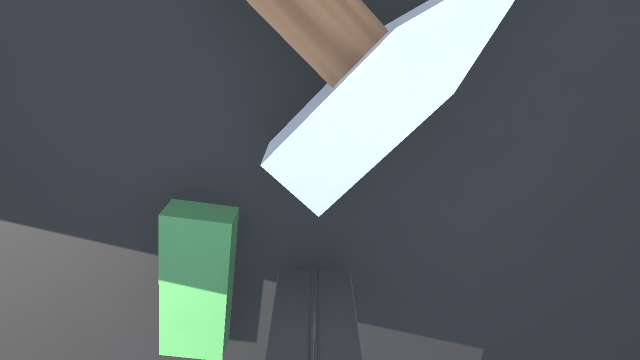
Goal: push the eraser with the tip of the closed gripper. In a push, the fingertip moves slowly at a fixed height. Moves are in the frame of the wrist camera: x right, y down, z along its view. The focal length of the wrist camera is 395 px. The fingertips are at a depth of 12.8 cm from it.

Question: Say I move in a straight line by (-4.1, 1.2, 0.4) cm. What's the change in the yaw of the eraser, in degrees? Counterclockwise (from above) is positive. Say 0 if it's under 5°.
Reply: -39
